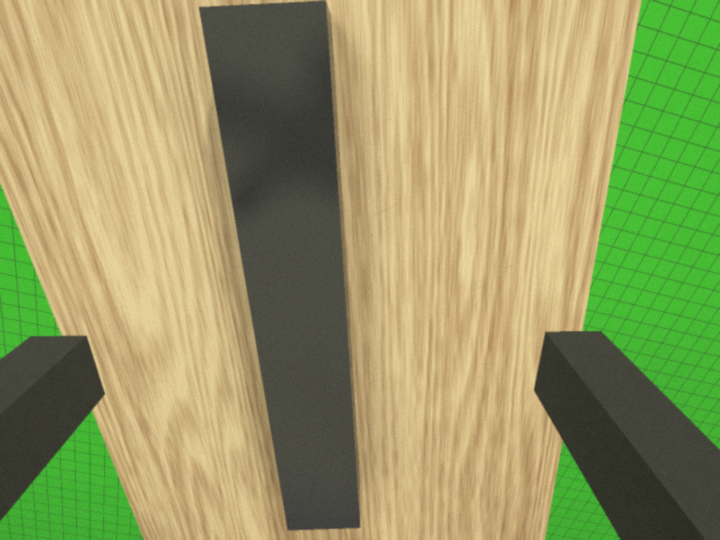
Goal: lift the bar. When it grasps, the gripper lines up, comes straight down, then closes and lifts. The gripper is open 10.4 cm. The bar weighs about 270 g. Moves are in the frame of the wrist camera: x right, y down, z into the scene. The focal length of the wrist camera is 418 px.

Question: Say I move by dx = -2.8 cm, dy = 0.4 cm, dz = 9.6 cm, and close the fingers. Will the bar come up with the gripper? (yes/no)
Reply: yes

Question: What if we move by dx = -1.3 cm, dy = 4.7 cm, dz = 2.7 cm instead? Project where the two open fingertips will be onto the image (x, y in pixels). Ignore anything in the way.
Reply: (113, 499) and (457, 496)

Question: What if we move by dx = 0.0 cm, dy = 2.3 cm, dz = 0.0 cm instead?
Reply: (99, 458) and (537, 454)

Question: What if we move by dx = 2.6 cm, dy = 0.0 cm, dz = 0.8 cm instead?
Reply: (219, 357) and (624, 353)

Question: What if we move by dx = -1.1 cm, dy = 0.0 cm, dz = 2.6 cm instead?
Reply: (116, 343) and (464, 340)

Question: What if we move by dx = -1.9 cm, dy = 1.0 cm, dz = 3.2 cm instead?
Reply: (101, 373) and (433, 370)

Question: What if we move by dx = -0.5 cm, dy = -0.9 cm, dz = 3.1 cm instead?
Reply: (143, 311) and (477, 308)

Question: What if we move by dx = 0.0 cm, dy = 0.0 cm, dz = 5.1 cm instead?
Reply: (187, 331) and (476, 328)
